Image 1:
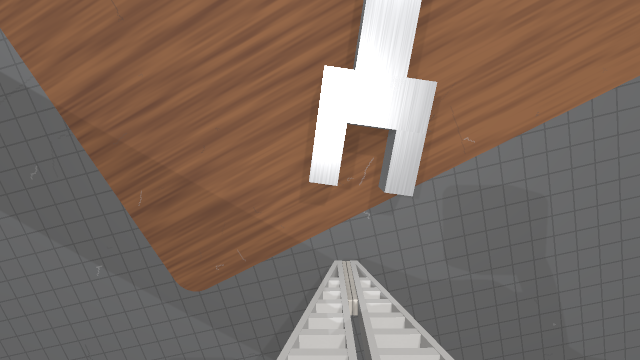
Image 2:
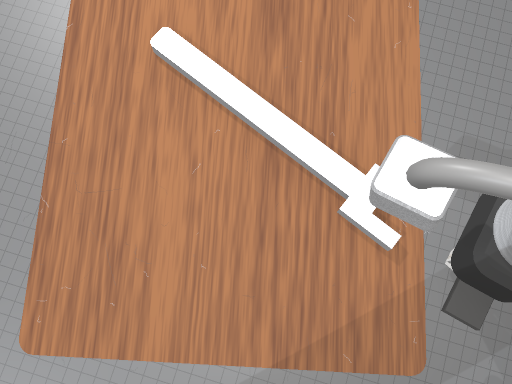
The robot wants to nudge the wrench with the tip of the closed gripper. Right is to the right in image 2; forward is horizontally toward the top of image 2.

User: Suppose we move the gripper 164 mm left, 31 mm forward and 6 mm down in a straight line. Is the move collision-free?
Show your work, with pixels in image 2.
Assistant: Path of the gripper's tip: (451, 259) to (225, 218)
Height above the table: 7 mm to 1 mm
After 40 mm, a finger hits the wrench at (399, 237).
Answer: No.
